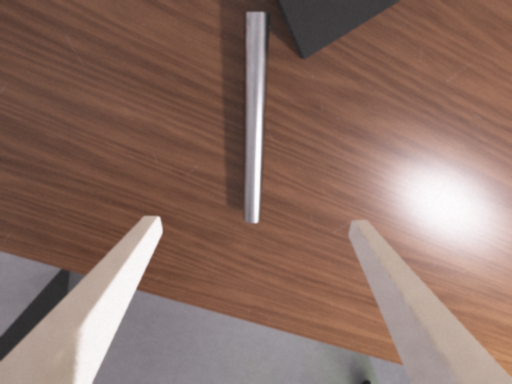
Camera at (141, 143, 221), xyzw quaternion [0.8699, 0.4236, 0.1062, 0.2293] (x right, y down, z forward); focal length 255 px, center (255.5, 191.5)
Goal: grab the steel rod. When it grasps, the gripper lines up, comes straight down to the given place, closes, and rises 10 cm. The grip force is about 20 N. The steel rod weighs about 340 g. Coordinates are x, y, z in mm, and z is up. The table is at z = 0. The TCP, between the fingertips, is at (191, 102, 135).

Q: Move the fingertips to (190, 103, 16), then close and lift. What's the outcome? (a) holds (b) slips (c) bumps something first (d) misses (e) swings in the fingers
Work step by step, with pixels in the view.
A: Open fingertips: (209, 136) and (305, 138)
Their height above the table: 16 mm
Way in: clear.
The fingers overlap it by 2 mm from their tips.
They meet a corner or a slope.
That's too steep for friction to hold.
Answer: b
